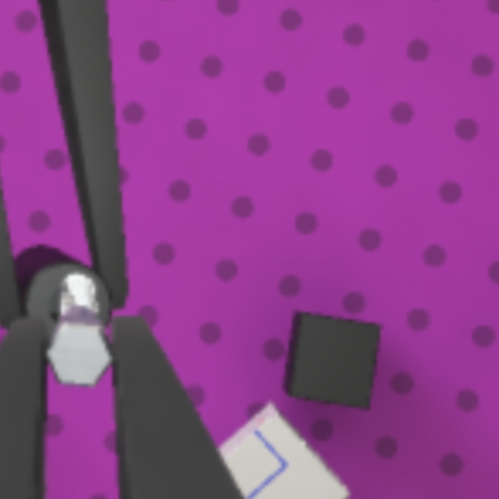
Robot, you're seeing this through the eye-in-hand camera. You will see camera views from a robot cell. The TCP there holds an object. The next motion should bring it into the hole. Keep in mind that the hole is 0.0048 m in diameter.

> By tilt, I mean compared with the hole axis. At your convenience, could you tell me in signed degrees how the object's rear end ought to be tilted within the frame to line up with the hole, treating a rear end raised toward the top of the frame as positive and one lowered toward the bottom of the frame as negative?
+9°
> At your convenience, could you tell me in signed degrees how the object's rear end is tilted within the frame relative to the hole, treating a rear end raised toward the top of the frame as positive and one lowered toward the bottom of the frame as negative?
-9°
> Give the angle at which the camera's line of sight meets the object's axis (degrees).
13 degrees
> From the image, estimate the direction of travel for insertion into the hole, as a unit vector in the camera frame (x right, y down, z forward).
[-0.07, -0.01, 1.00]
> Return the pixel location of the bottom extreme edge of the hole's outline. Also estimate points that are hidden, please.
(68, 326)
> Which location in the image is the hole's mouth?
(68, 305)
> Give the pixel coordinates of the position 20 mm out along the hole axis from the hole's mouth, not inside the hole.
(83, 320)
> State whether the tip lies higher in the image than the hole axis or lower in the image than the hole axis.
higher
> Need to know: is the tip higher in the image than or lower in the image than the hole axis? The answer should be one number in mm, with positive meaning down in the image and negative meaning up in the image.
-2.1
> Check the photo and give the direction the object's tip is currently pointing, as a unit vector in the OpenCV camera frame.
[0.01, -0.17, 0.99]
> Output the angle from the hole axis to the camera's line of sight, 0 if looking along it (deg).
6 degrees
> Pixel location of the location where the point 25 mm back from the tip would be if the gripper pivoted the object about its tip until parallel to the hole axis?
(99, 306)
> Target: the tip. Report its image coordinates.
(78, 290)
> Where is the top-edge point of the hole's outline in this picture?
(68, 285)
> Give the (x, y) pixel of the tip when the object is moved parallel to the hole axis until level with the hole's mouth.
(75, 288)
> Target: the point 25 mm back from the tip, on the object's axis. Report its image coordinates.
(79, 345)
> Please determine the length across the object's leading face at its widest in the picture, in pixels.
34 px
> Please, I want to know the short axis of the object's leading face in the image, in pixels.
33 px
